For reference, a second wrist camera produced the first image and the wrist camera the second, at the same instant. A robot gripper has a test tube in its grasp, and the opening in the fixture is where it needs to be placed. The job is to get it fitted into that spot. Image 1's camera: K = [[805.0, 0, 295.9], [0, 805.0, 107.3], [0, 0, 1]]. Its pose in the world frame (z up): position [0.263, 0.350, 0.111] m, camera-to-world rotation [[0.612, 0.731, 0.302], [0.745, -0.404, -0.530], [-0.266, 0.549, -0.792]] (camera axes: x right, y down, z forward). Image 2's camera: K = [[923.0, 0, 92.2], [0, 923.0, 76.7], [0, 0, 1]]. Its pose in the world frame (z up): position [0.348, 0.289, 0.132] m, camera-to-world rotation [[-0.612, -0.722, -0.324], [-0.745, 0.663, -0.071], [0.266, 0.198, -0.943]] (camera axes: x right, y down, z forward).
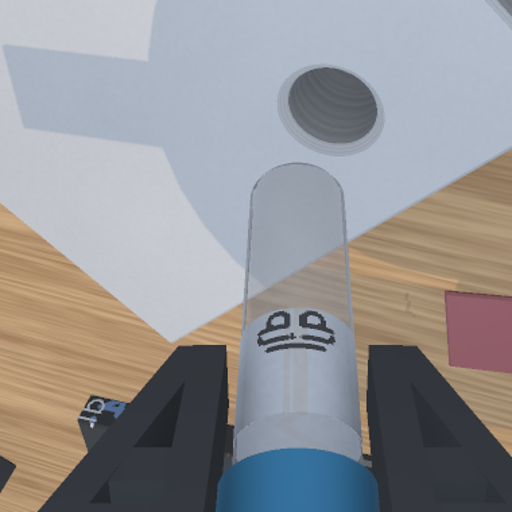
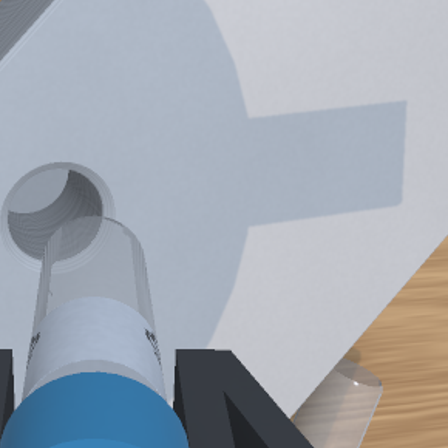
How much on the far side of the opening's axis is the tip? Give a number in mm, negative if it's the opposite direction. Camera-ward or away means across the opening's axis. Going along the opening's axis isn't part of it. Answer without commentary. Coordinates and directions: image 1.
+1.0

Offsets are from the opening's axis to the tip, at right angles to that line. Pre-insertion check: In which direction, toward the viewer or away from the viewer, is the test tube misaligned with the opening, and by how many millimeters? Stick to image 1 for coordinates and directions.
Away from the viewer, 1.0 mm

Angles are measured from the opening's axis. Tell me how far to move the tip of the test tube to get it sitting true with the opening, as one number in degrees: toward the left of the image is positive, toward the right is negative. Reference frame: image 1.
-15°

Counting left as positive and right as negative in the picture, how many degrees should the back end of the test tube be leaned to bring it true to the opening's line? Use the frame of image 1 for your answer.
15°

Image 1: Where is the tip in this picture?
(297, 194)

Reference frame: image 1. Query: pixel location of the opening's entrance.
(330, 111)

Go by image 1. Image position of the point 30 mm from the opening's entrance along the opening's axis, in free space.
(264, 268)

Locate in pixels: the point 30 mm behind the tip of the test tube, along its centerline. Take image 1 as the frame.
(297, 419)

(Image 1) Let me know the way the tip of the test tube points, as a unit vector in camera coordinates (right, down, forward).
[0.00, -0.59, 0.81]

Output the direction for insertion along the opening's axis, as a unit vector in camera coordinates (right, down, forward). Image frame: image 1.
[0.27, -0.55, 0.79]

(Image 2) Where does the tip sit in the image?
(93, 261)

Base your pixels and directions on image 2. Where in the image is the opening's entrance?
(58, 218)

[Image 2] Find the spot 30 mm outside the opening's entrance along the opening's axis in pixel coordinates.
(130, 326)

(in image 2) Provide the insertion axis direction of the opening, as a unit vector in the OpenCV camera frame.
[-0.27, -0.20, 0.94]

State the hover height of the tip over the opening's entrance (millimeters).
16.5 mm

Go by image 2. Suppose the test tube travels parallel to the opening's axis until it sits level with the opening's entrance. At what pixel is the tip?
(58, 211)

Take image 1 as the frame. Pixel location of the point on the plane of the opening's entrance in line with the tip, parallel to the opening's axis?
(329, 117)
